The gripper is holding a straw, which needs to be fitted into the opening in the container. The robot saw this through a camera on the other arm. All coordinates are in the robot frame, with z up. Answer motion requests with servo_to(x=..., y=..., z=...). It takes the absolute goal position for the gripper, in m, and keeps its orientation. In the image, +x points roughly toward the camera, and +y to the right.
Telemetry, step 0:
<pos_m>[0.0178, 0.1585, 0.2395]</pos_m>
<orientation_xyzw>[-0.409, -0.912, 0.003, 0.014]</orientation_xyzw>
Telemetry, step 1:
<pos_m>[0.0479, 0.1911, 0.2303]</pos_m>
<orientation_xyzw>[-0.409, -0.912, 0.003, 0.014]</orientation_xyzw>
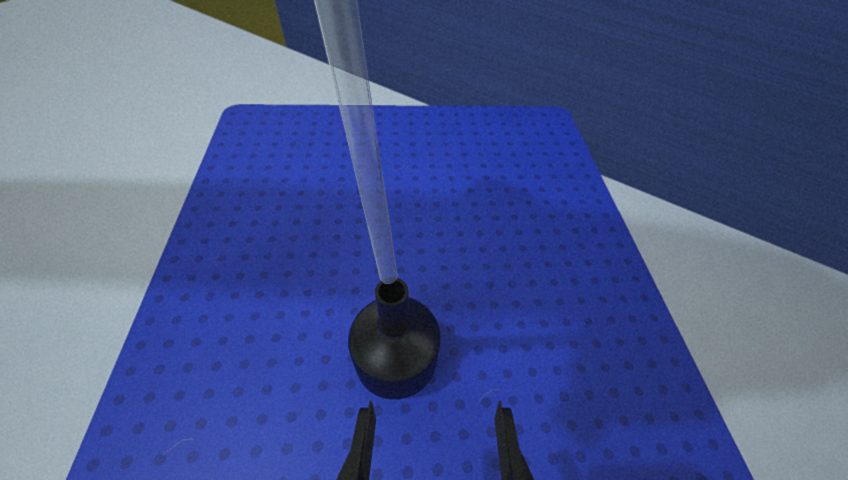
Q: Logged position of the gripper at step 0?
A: [0.0178, 0.1585, 0.2395]

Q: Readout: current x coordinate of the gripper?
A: 0.0479 m

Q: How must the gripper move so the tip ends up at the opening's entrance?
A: servo_to(x=0.0490, y=0.1920, z=0.2204)
